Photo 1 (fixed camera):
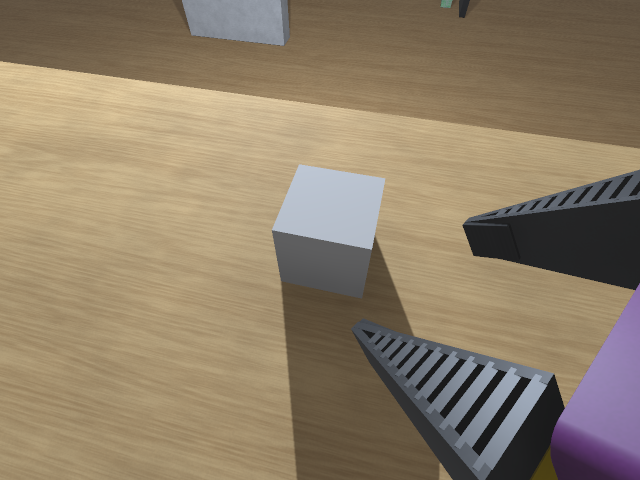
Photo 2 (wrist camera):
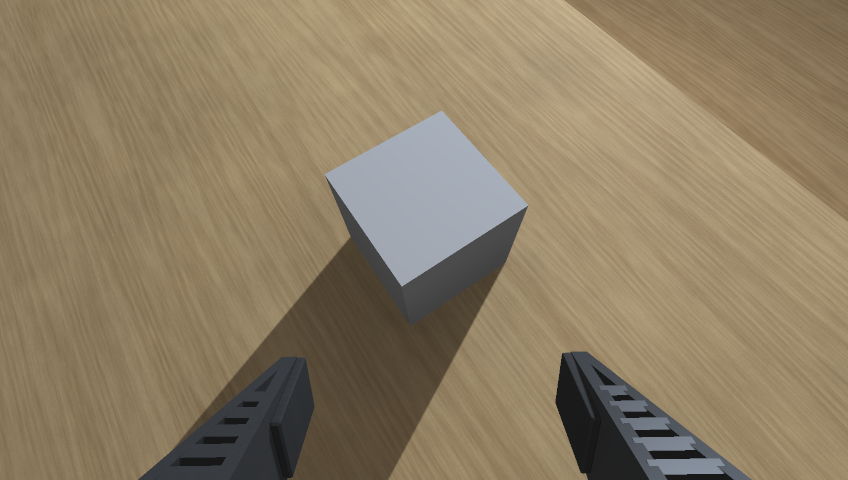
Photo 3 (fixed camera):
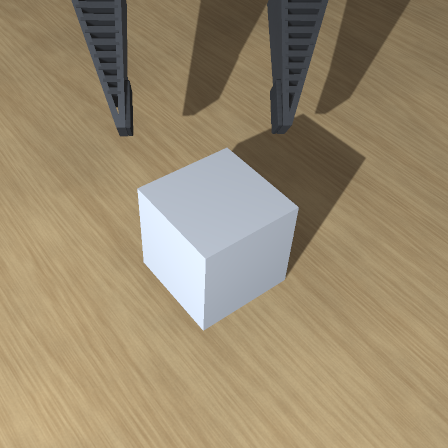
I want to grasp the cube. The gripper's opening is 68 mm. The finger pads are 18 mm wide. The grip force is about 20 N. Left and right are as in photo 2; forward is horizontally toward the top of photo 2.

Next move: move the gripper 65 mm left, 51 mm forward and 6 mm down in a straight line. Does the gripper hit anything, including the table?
Yes
